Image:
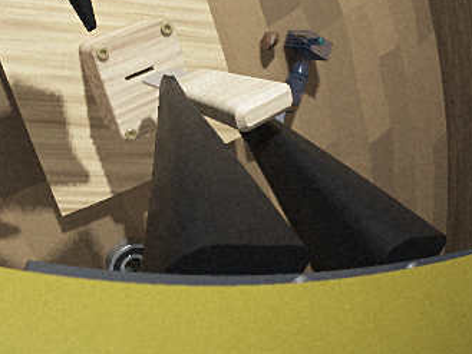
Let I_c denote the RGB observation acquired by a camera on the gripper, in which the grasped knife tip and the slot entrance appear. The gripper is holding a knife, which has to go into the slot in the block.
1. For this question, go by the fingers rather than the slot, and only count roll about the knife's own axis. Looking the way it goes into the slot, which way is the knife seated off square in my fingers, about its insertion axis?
Counterclockwise
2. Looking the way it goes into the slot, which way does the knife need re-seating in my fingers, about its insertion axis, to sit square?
Clockwise
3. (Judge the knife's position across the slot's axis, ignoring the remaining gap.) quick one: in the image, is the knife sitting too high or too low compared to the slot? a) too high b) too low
a
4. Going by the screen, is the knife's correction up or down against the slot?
The correction is down on the screen.
